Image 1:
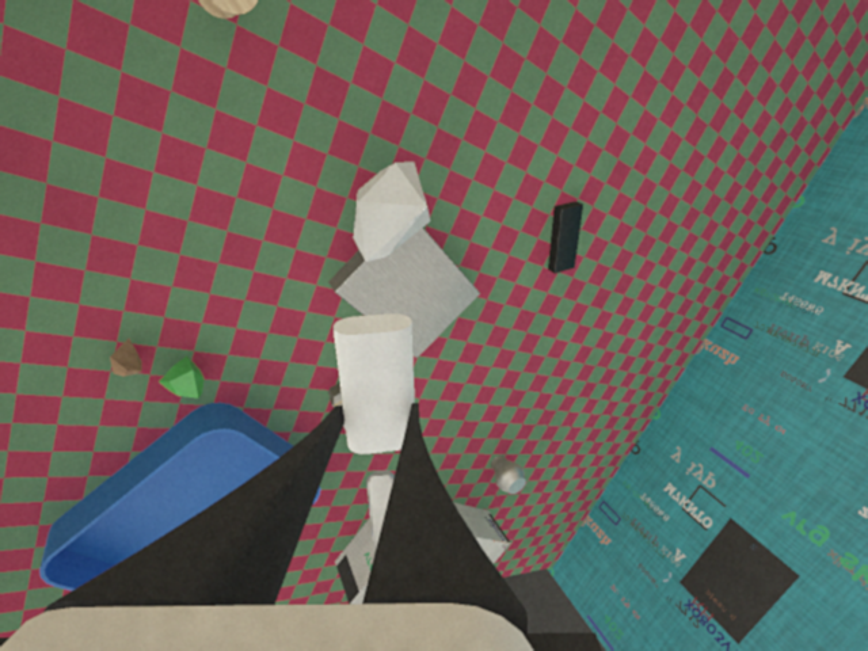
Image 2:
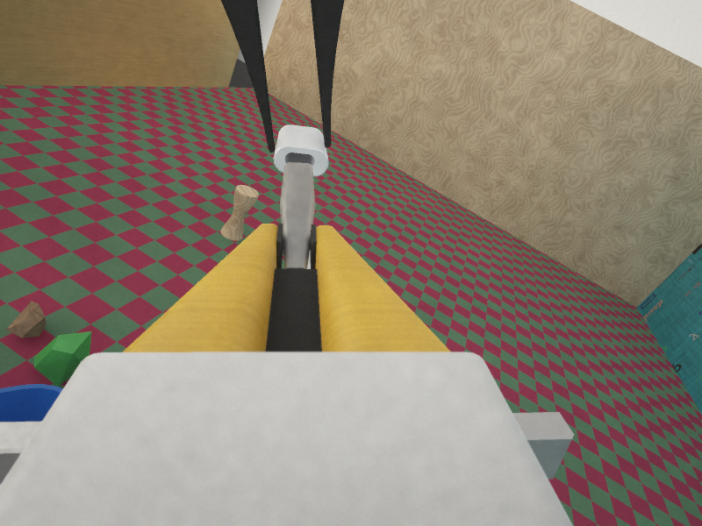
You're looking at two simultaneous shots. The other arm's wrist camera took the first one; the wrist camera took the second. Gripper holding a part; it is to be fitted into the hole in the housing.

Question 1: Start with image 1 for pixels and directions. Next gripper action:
Roll the part 4° clockwise, as seen from its back end. Shift the part 2 mm away from the viewer. Then push it straight in.
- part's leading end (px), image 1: [381, 473]
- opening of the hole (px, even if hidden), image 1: [380, 441]
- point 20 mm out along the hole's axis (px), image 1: [382, 474]
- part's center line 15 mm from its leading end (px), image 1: [383, 495]
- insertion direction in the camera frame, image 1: [-0.01, -0.89, -0.45]
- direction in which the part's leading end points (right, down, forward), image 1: [-0.01, -0.89, -0.46]
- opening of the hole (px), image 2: [299, 160]
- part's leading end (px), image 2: [298, 165]
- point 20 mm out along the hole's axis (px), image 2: [299, 170]
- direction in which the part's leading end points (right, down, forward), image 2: [-0.09, -0.49, 0.87]
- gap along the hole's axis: 17 mm
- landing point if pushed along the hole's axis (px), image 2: [298, 157]
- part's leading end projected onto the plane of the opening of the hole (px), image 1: [378, 444]
